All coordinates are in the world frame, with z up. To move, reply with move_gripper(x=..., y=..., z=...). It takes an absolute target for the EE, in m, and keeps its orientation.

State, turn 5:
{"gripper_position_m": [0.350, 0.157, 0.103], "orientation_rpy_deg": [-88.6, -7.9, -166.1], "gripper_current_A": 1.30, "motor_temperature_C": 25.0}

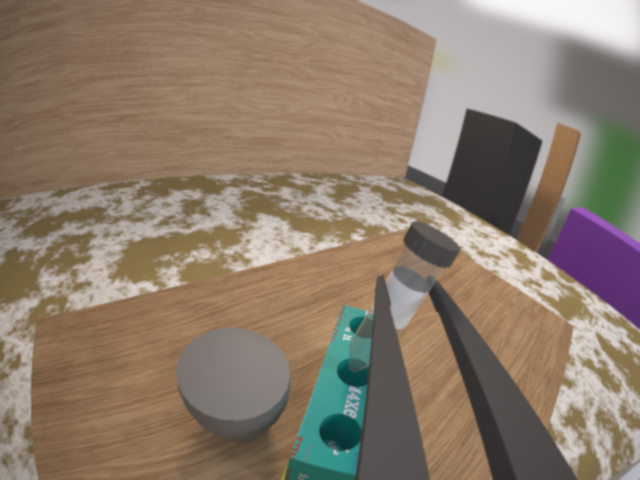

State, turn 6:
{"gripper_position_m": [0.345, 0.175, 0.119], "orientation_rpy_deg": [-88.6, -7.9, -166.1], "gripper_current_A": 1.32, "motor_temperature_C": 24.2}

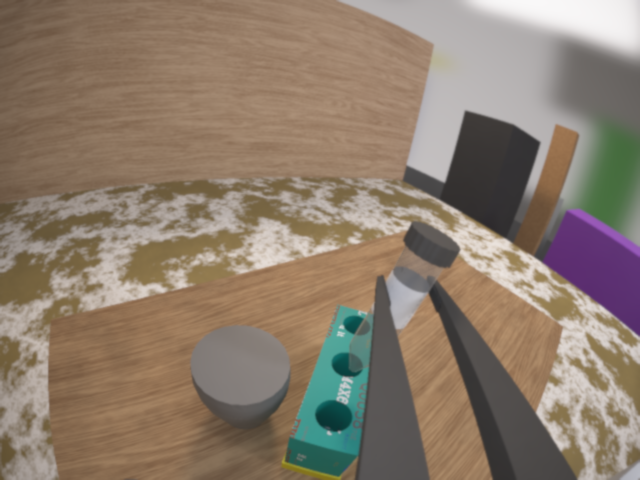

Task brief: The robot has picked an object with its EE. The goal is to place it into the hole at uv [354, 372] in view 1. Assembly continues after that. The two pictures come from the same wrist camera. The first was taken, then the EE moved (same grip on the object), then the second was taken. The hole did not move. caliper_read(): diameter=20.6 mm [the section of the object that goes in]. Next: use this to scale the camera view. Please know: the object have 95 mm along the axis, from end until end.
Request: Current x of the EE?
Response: 0.345
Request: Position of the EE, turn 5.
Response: [0.350, 0.157, 0.103]
